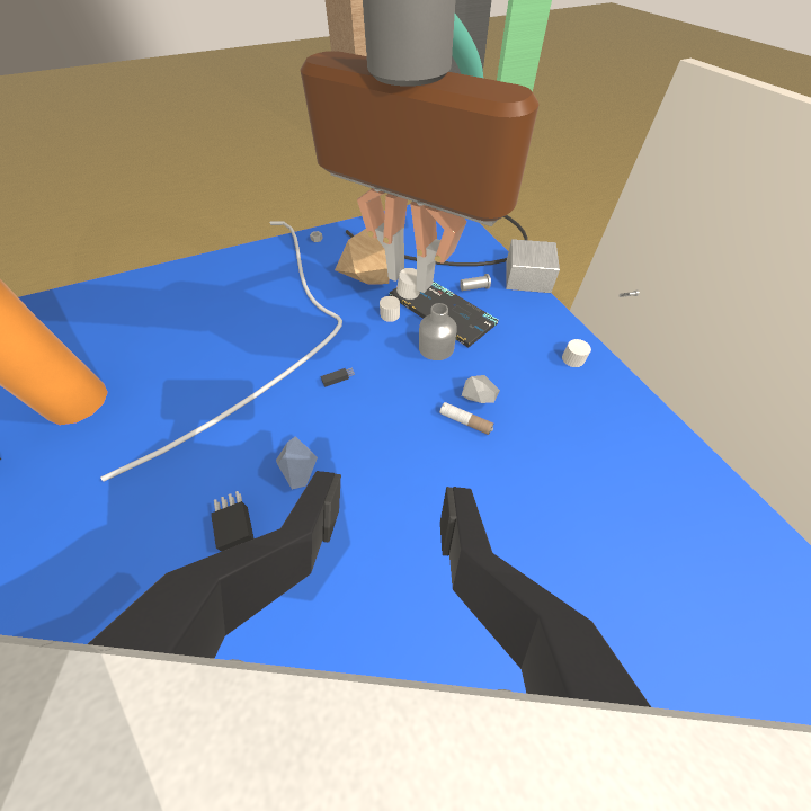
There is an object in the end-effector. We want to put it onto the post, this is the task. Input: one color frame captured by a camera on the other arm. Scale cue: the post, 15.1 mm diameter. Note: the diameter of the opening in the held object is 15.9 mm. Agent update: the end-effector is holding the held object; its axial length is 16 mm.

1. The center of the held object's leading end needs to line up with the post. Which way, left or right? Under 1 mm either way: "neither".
right

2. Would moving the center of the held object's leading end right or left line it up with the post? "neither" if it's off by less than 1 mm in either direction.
right

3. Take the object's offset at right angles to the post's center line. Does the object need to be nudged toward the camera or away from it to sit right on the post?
Toward it

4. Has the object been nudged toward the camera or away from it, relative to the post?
Away from it

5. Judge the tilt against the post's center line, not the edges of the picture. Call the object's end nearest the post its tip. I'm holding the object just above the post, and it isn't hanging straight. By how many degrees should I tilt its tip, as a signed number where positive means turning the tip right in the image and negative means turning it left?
10°

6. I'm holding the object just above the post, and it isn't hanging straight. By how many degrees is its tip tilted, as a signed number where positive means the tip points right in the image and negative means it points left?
-10°

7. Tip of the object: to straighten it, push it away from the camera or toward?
Toward

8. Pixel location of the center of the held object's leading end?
[408, 290]

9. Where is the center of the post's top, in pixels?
[439, 308]

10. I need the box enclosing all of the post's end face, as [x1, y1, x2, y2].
[430, 303, 448, 314]

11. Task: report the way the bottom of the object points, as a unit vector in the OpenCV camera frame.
[-0.15, 0.47, 0.87]

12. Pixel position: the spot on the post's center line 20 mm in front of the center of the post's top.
[441, 289]

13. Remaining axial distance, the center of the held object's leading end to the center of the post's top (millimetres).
6.8 mm

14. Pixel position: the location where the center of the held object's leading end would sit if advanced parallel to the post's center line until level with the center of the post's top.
[408, 297]

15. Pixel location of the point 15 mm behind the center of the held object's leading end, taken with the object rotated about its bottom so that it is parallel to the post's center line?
[408, 276]

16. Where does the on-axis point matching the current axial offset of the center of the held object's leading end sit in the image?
[440, 302]
